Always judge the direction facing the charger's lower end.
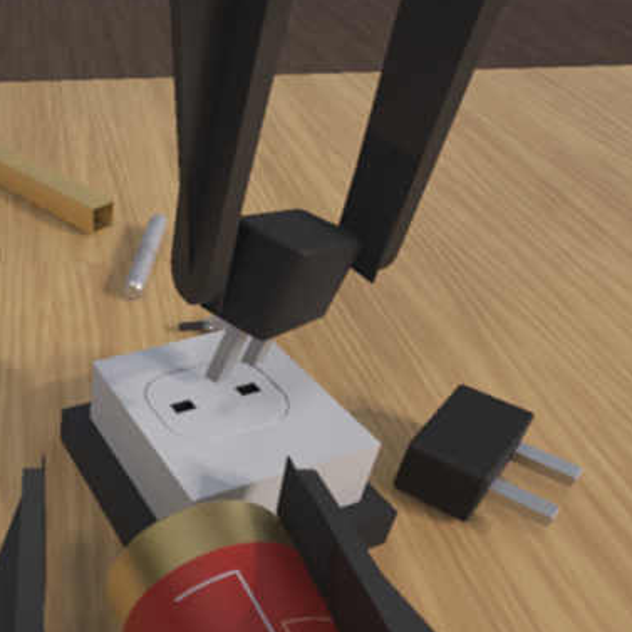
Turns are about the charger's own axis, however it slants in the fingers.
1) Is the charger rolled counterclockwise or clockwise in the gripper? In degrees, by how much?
clockwise, 26.9 degrees

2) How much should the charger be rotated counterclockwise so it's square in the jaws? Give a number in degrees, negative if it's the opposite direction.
26.9
